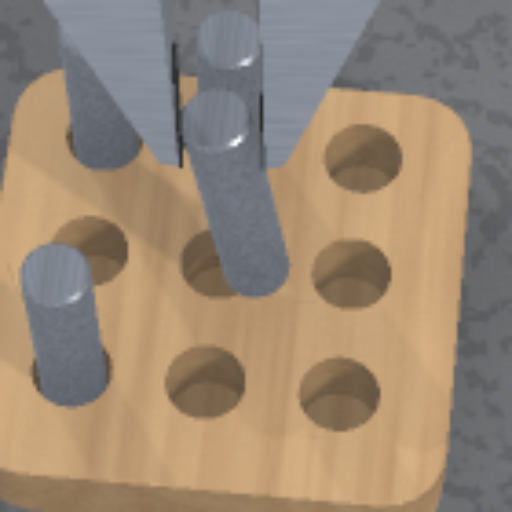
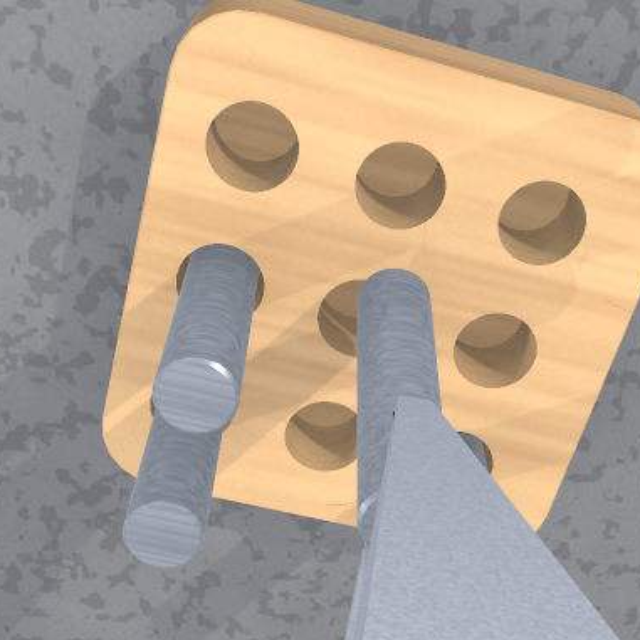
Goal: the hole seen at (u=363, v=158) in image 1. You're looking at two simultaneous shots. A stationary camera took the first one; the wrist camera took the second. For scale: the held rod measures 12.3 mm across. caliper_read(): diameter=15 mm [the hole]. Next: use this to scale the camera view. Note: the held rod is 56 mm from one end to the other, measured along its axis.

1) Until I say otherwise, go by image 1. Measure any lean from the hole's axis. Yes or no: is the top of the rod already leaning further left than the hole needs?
yes

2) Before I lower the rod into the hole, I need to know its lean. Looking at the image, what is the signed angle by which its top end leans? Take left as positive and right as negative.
6.5°

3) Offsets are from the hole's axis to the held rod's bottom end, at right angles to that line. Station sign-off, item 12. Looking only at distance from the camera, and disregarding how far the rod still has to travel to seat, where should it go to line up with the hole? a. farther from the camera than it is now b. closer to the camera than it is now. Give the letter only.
a

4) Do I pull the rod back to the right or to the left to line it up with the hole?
right

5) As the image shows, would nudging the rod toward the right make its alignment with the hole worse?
No

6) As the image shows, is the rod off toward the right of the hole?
No
